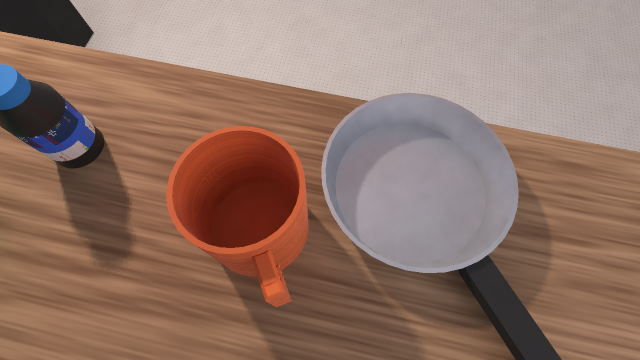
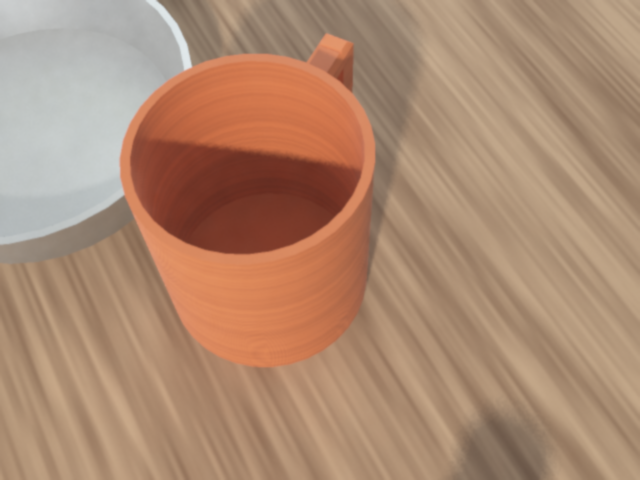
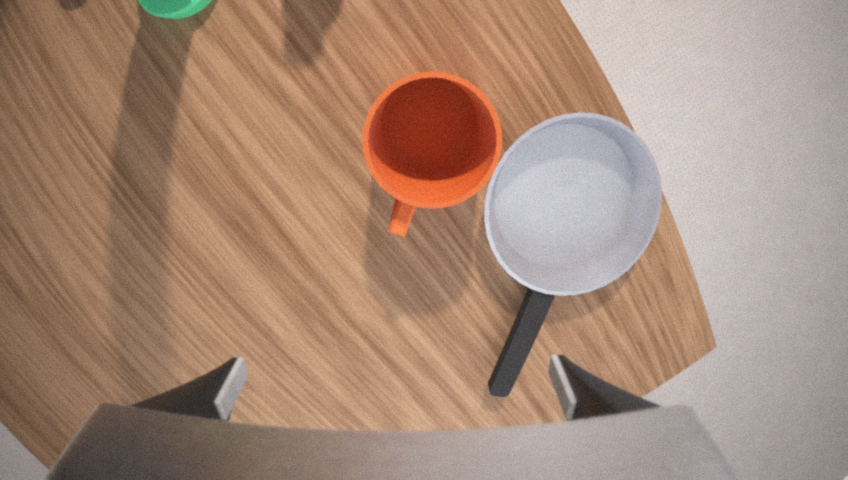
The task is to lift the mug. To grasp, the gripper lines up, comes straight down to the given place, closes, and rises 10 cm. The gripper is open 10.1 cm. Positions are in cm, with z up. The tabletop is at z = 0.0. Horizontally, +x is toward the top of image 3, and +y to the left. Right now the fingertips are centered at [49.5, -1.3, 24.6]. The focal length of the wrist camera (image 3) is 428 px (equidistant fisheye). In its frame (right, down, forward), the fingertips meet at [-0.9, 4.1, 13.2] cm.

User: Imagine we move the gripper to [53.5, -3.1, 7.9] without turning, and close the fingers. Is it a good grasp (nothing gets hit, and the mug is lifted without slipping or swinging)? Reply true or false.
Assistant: true
